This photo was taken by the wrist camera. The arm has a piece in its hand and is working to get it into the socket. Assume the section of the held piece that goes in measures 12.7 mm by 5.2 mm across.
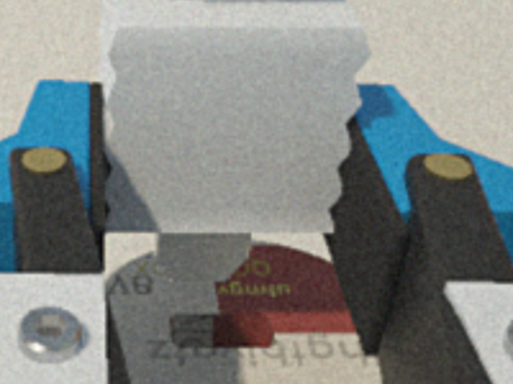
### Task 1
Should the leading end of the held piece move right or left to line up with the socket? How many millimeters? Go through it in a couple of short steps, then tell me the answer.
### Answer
Tip at [197, 274], socket at [221, 330]
Gap along the axis ≈ 7.0 mm
Pushed straight in, it lands at [195, 311]
Its miss has a component of 27.5 px left
Scale that way ≈ 7.07 px/mm
Offset = 27.5 / 7.07 = 3.9 mm
Answer: right, 3.9 mm
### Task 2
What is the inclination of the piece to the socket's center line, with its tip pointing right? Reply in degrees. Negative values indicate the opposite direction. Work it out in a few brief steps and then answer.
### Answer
Tip at [197, 274]
30 mm back along its center line: [216, 90]
If it were straight, that would be at [206, 90]
The difference has a component of 10.0 px right
At about 8.14 px/mm, that's 10.0 / 8.14 = 1.2 mm
Its tail end leans asin(1.2 / 30) = 2° that way, so its tip points left
Answer: -2
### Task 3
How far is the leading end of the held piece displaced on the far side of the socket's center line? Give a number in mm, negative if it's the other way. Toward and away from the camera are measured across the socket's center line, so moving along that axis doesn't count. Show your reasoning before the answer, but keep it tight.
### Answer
Tip at [197, 274], socket at [221, 330]
Gap along the axis ≈ 7.0 mm
Pushed straight in, it lands at [195, 311]
Its miss has a component of 16.8 px away from the camera
Scale that way ≈ 4.84 px/mm
Offset = 16.8 / 4.84 = 3.5 mm
Answer: 3.5
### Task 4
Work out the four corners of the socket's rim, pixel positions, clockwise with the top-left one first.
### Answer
[168, 313], [269, 313], [277, 348], [172, 348]
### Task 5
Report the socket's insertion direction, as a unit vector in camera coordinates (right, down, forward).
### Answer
[0.05, 0.85, 0.53]
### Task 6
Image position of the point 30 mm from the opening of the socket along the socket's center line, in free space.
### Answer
[234, 154]
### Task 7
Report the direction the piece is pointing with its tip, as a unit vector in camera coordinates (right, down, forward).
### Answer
[0.01, 0.85, 0.53]
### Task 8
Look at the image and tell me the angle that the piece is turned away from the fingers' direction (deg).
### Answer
90°
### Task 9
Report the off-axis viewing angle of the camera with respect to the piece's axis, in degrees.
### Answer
50°
